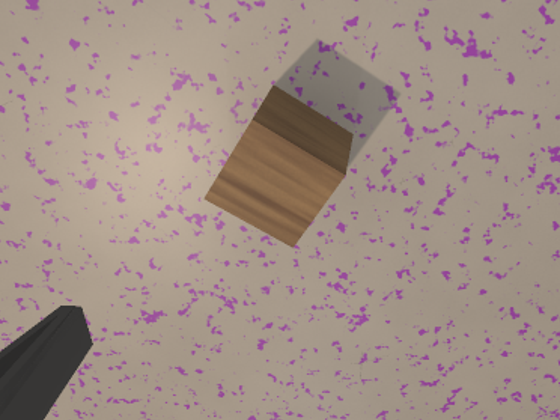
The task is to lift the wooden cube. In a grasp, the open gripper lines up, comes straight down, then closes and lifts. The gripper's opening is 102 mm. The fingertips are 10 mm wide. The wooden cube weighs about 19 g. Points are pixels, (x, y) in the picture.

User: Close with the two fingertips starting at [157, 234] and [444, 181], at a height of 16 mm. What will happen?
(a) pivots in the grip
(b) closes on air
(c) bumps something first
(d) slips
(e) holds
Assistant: d
